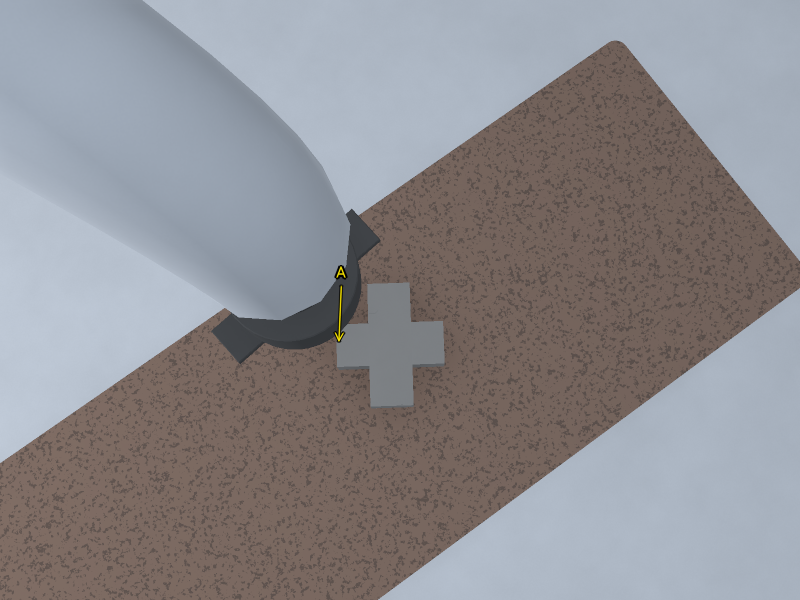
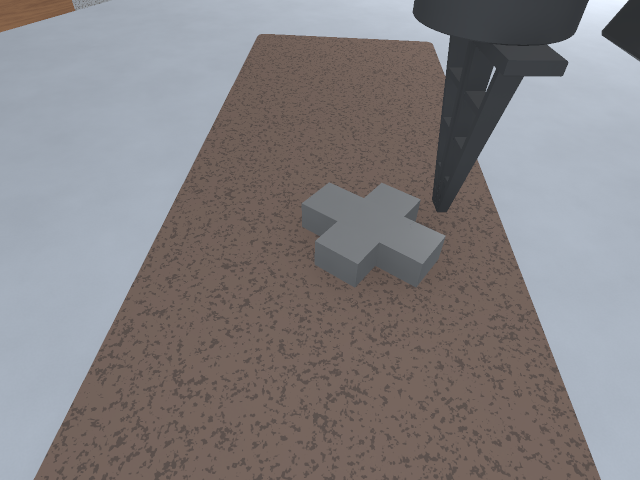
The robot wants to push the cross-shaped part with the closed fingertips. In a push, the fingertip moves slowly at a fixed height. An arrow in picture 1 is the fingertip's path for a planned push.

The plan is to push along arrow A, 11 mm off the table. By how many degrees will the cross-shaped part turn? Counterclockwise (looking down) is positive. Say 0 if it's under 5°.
17
